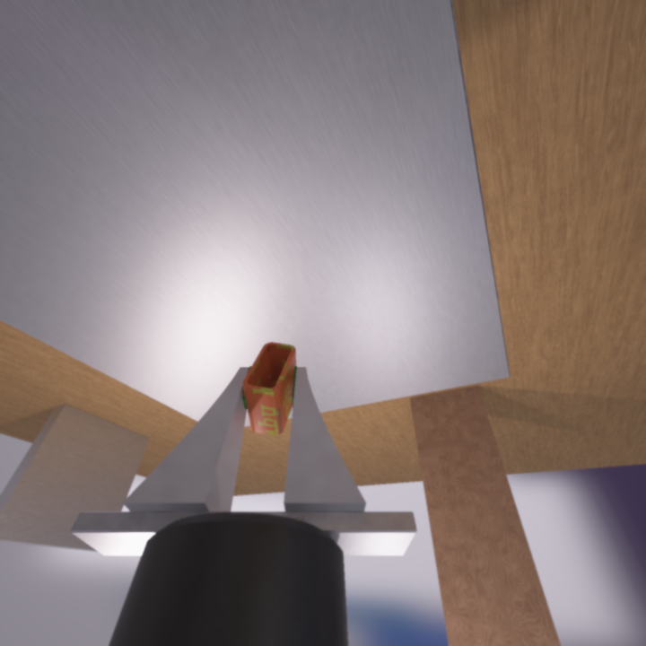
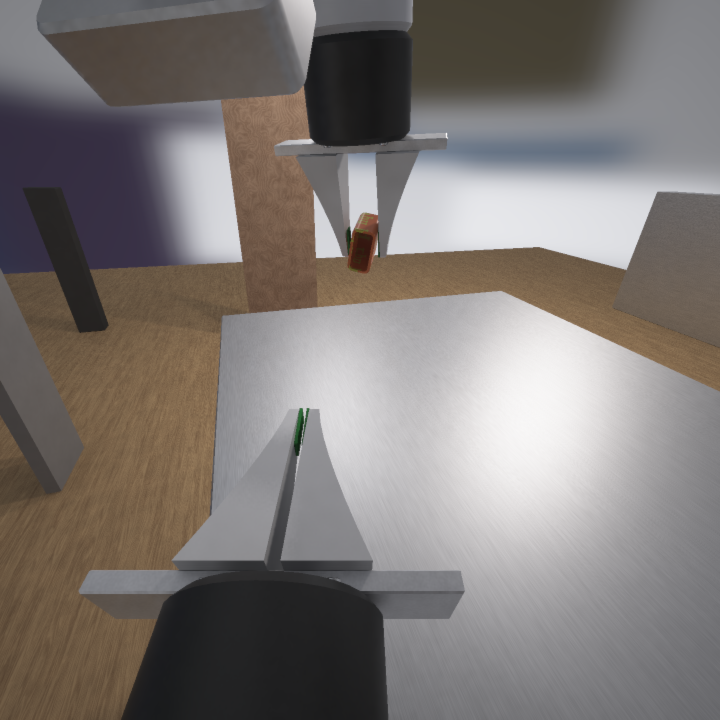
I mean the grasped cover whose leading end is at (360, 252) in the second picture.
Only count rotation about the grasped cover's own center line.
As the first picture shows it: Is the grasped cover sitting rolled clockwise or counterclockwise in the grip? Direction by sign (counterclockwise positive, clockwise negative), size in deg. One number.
-13
